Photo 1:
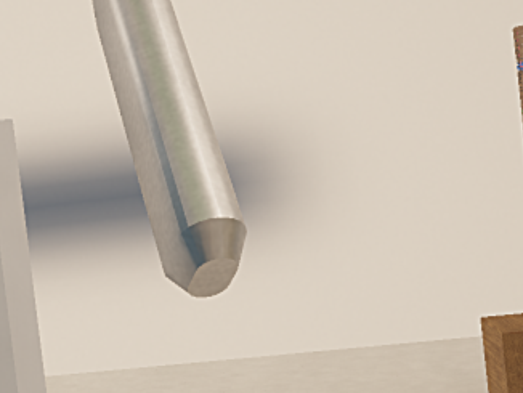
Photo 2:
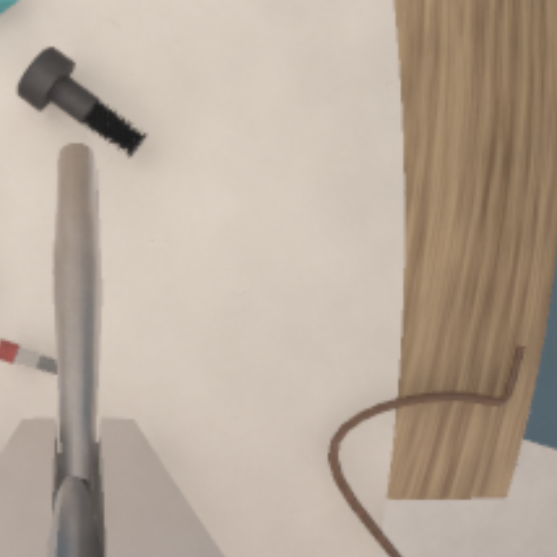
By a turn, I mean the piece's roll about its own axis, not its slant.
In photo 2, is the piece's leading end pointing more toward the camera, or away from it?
Away

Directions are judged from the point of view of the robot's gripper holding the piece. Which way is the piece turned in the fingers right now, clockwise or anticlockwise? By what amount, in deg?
10° anticlockwise

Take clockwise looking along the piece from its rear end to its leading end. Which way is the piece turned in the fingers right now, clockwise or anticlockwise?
Anticlockwise
